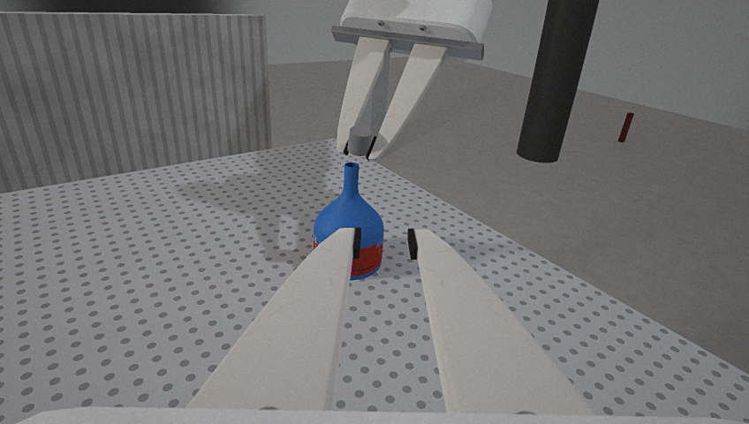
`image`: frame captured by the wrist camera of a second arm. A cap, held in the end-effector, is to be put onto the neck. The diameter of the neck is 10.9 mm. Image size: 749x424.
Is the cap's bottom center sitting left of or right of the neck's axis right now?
Right

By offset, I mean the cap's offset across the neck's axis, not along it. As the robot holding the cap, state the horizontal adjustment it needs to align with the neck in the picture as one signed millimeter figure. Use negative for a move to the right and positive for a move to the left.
+4.2 mm

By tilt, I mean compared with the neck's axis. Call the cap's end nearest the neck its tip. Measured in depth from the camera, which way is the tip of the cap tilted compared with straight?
Away from the camera

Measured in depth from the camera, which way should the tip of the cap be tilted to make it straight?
Toward the camera

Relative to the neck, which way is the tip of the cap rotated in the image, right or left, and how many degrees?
Left, 4 degrees

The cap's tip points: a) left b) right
a

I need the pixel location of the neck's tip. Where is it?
(351, 164)

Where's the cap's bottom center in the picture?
(358, 150)

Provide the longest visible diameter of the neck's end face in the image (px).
15

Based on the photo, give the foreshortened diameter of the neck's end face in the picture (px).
6

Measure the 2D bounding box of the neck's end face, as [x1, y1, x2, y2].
[344, 162, 359, 167]

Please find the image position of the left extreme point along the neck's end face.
(344, 164)

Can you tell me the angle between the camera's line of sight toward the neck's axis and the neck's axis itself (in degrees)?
68

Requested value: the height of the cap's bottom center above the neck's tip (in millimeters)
12.3

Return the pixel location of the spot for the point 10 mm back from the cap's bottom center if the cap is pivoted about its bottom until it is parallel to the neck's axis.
(358, 137)

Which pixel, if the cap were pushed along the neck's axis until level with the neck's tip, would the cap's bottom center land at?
(357, 166)

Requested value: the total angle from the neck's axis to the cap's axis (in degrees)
10

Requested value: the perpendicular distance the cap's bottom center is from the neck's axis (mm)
4.9
